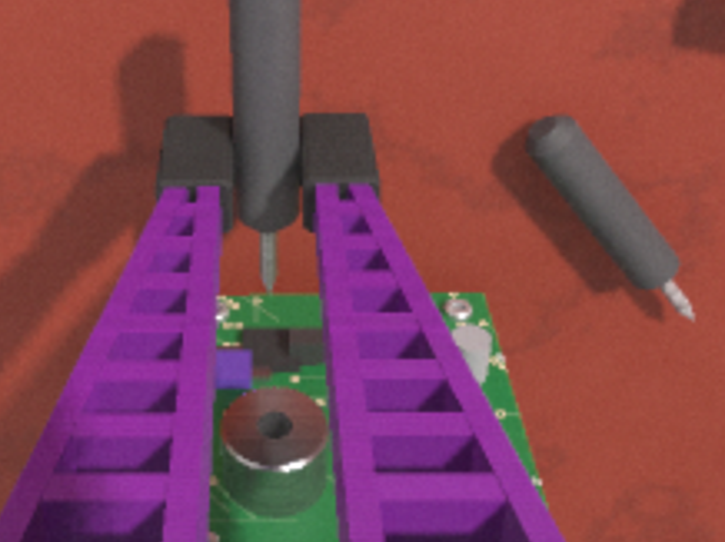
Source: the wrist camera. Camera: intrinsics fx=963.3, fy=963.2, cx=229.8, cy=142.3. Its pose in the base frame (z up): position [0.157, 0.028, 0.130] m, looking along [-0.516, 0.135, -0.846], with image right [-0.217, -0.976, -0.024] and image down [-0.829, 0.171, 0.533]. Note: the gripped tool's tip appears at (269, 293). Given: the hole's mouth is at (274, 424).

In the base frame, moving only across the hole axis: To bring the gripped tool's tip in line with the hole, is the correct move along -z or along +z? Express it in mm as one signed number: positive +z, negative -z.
17
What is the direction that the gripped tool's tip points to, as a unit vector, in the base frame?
[-0.98, 0.18, 0.00]
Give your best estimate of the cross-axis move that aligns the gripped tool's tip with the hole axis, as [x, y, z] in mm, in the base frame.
[-0.1, -0.5, 16.6]
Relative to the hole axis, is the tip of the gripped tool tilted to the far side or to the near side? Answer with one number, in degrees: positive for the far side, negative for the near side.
0.0
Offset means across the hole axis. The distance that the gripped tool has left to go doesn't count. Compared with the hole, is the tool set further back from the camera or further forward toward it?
Further back
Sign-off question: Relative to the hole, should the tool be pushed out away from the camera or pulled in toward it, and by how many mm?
In toward the camera, 17 mm
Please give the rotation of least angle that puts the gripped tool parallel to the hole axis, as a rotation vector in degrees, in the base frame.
[0, 0, 0]
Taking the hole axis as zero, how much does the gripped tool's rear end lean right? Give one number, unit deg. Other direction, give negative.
0.0
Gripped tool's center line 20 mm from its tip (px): (267, 178)
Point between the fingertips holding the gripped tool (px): (266, 138)
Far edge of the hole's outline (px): (274, 411)
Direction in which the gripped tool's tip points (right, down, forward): [0.03, 0.85, 0.53]
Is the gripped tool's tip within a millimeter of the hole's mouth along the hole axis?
No
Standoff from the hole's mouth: 9 mm
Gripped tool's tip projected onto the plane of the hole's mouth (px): (269, 337)
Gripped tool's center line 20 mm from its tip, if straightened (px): (267, 178)
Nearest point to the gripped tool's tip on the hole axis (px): (274, 378)
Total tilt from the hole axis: 0.0 deg
